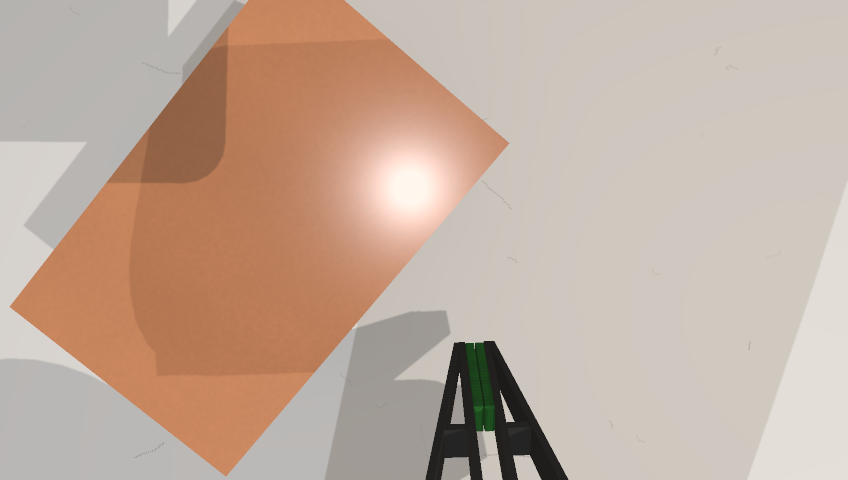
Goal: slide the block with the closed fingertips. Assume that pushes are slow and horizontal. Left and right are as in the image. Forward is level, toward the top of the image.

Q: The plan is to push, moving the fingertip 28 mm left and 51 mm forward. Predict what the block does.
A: It slides, and turns counterclockwise by about 25° (seen from above).

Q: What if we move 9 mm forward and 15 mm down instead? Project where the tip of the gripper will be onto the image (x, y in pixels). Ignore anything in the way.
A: (469, 303)

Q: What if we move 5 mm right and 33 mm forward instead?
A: (497, 219)

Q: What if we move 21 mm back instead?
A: (471, 433)

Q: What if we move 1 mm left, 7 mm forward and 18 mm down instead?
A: (463, 309)
